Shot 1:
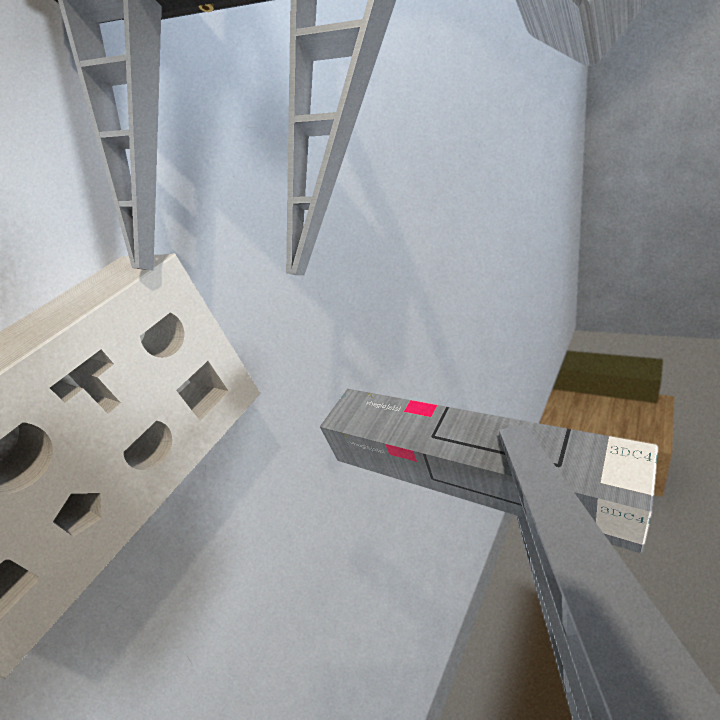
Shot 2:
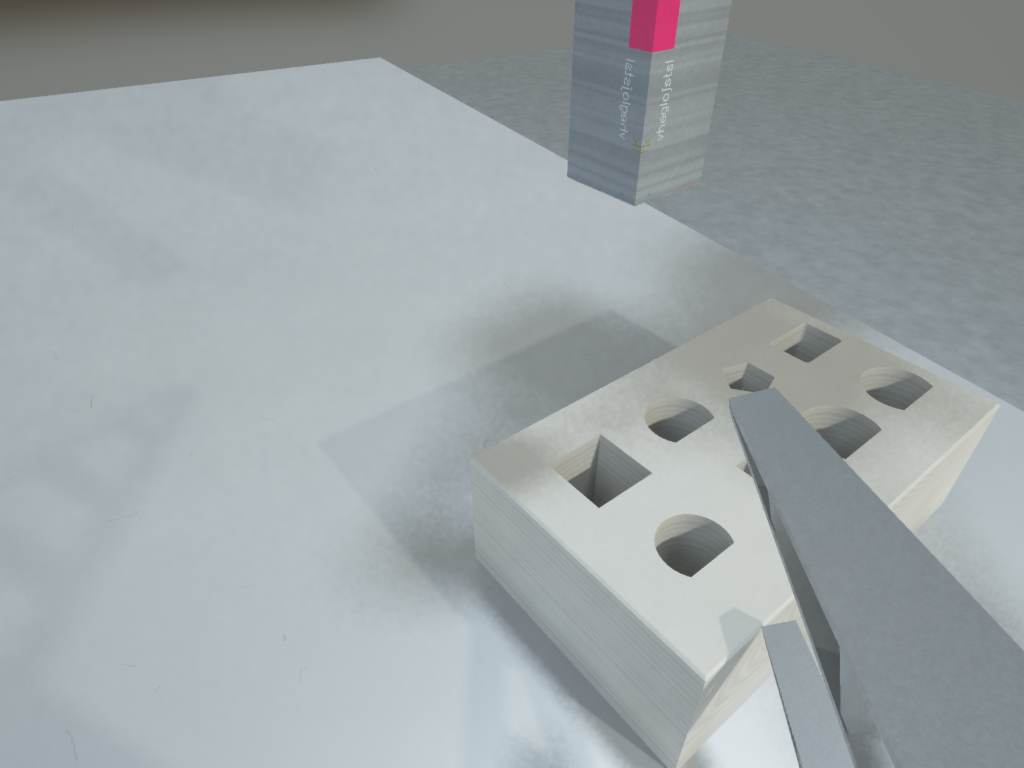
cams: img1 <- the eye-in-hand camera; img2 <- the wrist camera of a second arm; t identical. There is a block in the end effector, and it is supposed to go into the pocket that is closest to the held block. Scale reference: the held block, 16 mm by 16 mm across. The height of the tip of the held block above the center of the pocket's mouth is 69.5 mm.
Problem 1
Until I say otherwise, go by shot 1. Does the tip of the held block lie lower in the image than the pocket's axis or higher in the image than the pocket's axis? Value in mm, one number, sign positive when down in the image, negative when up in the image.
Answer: 0.1
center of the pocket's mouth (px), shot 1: (204, 390)
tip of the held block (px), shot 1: (341, 424)
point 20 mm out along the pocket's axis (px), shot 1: (236, 398)
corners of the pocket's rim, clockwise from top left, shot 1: (176, 390), (208, 360), (228, 391), (200, 421)
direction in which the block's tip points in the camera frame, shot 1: [-0.82, -0.12, 0.56]
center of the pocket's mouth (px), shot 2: (599, 468)
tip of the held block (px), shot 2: (632, 181)
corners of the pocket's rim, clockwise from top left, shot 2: (547, 464), (600, 434), (652, 473), (598, 508)
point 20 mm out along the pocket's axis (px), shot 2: (606, 403)
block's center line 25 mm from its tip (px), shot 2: (651, 16)
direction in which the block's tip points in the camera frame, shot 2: [0.00, 0.78, 0.62]
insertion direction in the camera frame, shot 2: [0.00, 0.78, 0.62]
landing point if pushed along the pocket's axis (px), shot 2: (601, 469)
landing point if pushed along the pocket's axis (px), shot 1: (203, 390)
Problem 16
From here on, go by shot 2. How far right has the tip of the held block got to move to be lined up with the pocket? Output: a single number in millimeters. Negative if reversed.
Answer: -0.3
